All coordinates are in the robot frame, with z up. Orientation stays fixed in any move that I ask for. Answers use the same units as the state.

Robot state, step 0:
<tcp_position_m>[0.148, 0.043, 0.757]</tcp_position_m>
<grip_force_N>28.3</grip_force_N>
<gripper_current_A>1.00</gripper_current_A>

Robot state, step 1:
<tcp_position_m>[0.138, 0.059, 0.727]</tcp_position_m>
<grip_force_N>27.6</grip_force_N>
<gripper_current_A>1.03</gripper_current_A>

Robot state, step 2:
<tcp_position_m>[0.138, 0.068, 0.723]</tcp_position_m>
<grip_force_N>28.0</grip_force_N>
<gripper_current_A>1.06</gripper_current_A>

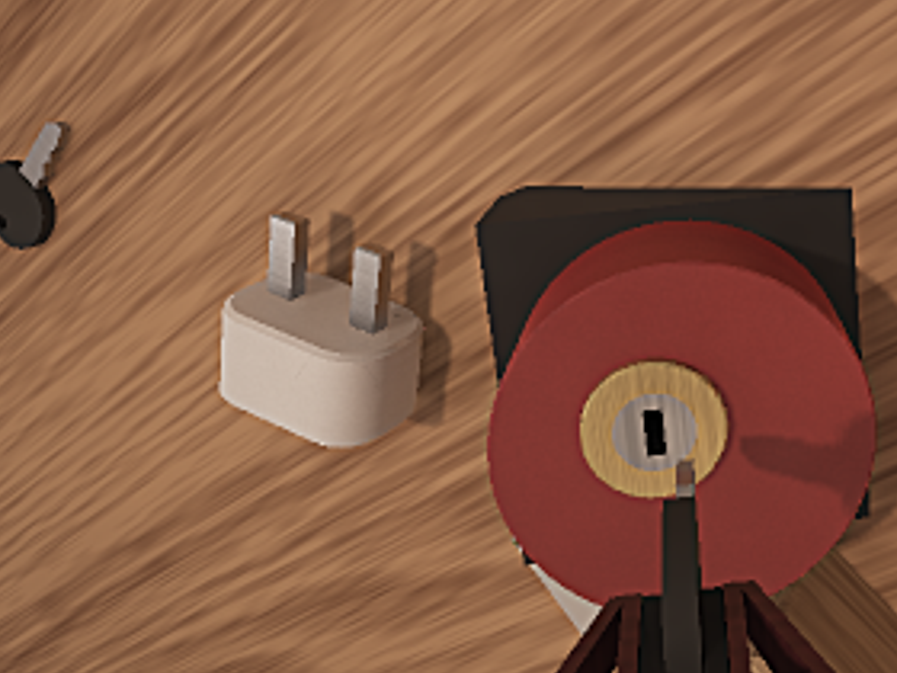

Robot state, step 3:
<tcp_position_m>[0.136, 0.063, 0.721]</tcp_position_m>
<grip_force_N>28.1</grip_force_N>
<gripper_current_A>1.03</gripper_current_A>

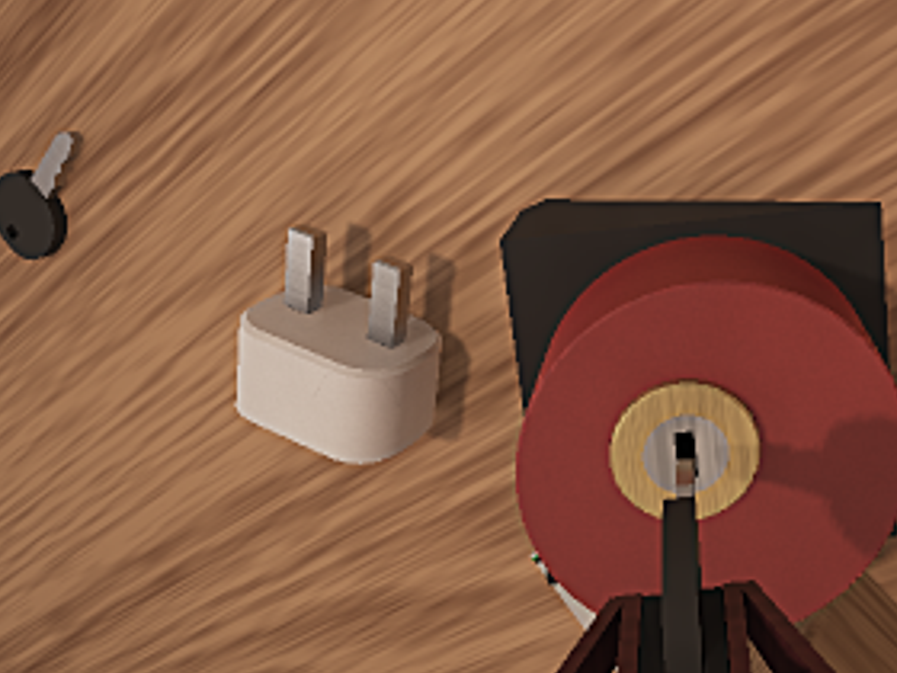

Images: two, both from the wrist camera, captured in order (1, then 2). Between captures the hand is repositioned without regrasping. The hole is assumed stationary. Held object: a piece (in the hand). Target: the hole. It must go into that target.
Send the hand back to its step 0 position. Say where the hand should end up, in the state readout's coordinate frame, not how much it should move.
[0.148, 0.043, 0.757]
